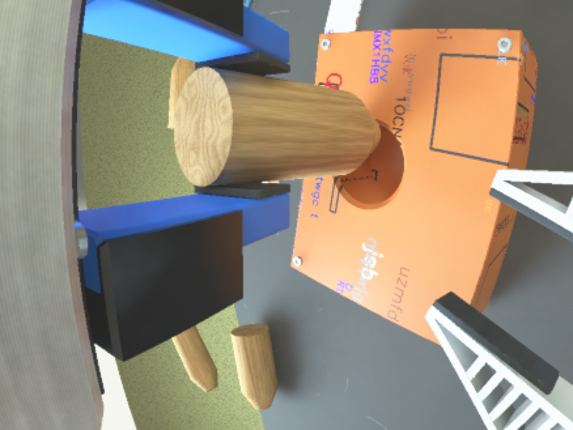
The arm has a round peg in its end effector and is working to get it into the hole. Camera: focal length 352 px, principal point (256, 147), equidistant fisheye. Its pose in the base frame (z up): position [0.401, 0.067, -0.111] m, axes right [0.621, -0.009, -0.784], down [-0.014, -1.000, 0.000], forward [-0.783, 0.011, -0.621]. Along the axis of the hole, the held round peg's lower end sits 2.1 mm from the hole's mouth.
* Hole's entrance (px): (366, 164)
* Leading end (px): (365, 134)
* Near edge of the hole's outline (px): (402, 164)
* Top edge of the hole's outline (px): (365, 122)
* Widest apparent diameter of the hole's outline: 82 px
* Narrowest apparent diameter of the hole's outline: 67 px
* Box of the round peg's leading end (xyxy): [351, 116, 380, 152]
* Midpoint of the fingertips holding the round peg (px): (259, 128)
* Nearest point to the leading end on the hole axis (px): (363, 164)
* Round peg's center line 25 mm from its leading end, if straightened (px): (325, 132)
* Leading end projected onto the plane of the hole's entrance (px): (368, 134)
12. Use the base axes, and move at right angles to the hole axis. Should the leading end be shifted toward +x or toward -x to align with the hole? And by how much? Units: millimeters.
-x, 1 mm
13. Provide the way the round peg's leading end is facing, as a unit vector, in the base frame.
[0.00, 0.00, -1.00]
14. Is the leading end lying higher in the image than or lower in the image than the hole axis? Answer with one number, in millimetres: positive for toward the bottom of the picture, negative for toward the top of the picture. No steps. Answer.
-12
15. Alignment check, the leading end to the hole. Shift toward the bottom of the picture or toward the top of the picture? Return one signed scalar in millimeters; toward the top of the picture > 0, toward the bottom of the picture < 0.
-12
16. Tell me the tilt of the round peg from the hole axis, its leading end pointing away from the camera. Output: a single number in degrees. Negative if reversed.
0
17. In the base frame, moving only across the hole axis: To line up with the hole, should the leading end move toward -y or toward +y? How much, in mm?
-y, 12 mm
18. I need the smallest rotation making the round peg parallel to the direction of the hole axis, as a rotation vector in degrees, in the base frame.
[0, 0, 0]
